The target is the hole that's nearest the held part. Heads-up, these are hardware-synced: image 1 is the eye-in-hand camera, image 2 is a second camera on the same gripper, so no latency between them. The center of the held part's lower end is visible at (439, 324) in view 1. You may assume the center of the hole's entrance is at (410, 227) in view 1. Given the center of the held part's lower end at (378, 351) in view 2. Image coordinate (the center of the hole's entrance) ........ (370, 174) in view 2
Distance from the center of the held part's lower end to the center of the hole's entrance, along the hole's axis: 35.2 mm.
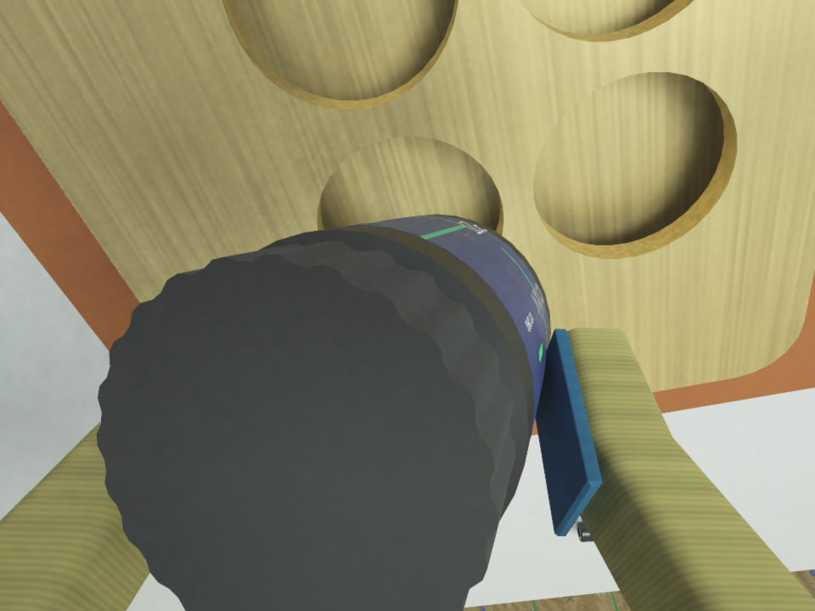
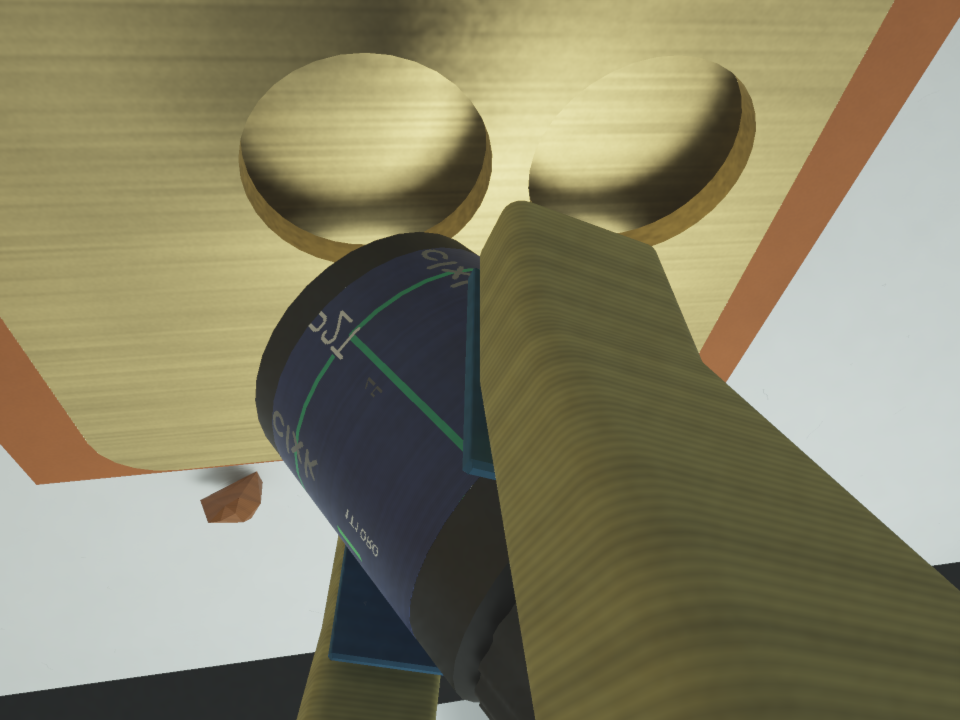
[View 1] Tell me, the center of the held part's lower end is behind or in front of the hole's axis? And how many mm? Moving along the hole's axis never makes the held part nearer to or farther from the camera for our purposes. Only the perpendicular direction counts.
0 mm
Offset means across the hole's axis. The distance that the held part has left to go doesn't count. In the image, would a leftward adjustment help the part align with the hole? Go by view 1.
Yes
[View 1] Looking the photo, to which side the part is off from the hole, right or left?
Right
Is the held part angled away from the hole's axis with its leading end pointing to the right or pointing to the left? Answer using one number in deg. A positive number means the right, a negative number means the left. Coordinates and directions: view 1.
16
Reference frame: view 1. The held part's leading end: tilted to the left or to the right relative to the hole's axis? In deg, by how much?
16 degrees right
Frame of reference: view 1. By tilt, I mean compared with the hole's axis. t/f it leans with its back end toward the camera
true
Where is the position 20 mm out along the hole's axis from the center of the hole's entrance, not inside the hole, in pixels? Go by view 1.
(410, 276)
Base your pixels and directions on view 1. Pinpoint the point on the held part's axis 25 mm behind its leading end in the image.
(396, 363)
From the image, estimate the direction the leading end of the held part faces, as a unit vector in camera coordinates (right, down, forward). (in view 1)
[0.29, -0.19, 0.94]
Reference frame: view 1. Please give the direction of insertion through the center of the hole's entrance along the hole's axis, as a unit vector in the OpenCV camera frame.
[0.00, -0.60, 0.80]
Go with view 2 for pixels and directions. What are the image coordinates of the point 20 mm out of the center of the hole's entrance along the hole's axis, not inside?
(379, 254)
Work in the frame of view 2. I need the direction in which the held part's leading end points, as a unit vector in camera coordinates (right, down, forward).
[-0.63, -0.53, 0.57]
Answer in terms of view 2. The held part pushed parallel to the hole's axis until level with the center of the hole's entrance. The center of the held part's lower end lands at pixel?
(363, 197)
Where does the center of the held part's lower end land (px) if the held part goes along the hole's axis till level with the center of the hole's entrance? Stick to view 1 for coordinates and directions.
(432, 227)
